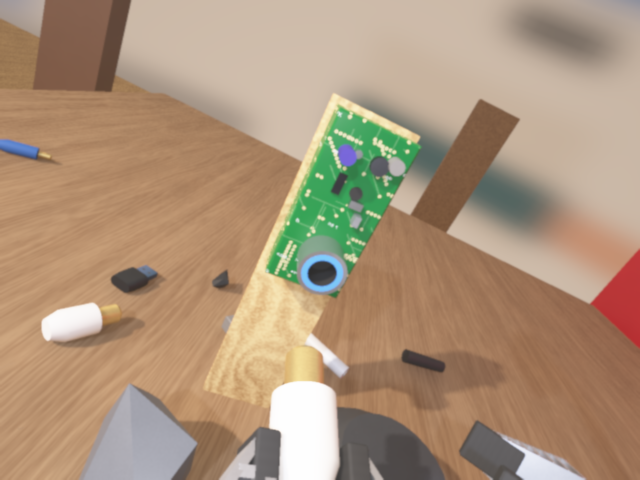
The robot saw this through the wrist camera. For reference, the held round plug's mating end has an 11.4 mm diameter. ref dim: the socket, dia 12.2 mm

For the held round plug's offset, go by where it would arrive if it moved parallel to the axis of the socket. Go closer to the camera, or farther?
Closer.

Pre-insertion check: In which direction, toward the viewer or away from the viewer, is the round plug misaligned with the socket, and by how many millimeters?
Away from the viewer, 2 mm

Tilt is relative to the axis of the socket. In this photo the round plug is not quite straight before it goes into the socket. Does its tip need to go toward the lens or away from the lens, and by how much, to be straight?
Away from the lens, 17°

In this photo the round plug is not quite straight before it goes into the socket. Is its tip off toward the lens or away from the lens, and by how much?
Toward the lens, 17°

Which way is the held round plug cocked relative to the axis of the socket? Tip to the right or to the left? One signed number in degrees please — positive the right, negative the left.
+1
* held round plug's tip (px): [304, 352]
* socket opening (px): [322, 273]
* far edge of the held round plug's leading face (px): [305, 359]
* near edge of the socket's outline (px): [321, 260]
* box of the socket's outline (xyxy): [307, 260, 337, 286]
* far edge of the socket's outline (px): [322, 286]
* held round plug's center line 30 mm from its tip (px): [303, 461]
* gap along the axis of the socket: 43 mm
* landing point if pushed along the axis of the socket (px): [304, 278]
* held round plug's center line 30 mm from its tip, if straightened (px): [304, 441]
